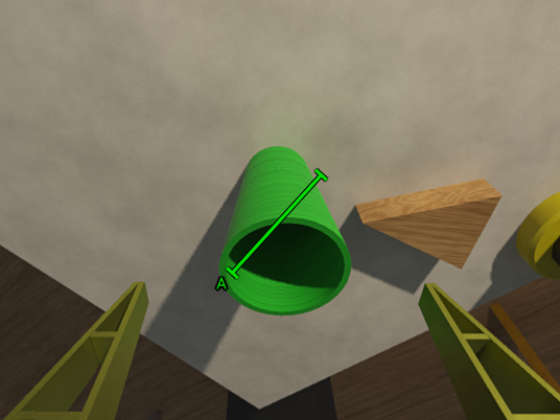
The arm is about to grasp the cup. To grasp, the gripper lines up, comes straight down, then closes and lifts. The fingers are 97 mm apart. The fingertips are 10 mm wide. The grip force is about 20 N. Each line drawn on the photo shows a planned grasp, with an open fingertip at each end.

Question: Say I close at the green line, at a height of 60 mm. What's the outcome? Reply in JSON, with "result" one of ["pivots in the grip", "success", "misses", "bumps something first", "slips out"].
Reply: {"result": "success"}
